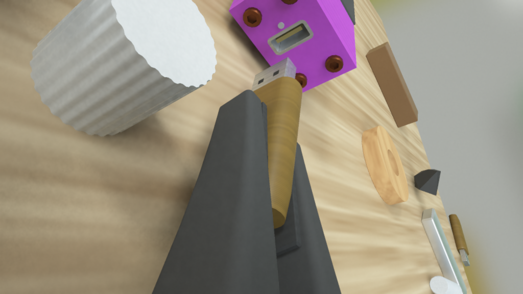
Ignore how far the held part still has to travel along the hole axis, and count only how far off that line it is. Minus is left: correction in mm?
2.4 mm
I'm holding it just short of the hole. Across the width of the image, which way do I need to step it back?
To the right.
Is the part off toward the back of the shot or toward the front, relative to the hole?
Toward the back
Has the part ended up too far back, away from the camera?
Yes
